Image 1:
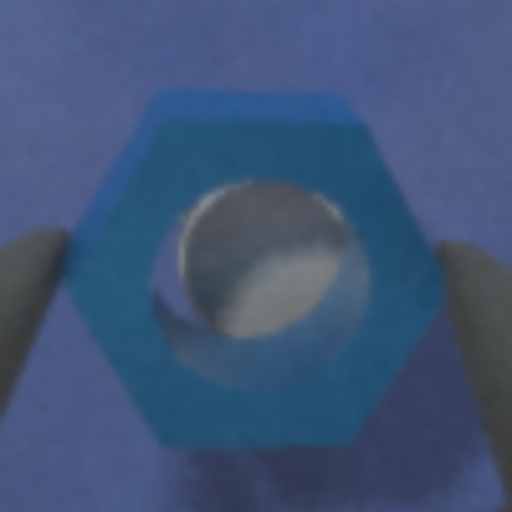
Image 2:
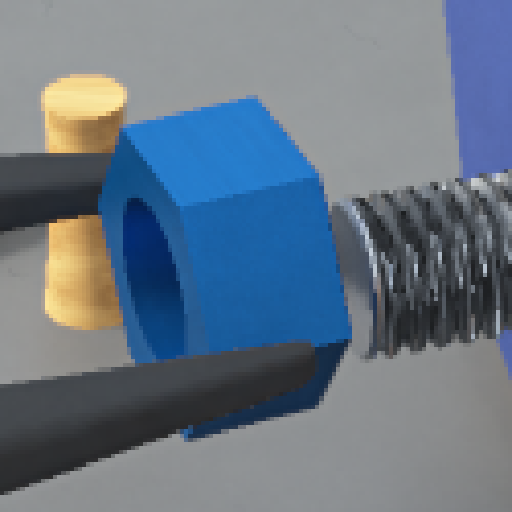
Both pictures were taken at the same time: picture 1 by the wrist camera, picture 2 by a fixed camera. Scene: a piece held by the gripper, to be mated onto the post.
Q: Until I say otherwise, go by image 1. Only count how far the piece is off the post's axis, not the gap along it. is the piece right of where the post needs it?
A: no
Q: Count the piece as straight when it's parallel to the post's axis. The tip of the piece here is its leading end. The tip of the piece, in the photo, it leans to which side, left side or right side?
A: left
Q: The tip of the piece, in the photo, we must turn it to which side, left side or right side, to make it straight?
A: right
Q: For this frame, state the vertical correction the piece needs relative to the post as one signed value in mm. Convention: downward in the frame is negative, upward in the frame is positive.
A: -4 mm
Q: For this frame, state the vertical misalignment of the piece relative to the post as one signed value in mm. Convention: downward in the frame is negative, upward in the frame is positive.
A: +4 mm
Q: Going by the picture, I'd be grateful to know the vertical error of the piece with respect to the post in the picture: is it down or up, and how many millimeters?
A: Up, 4 mm
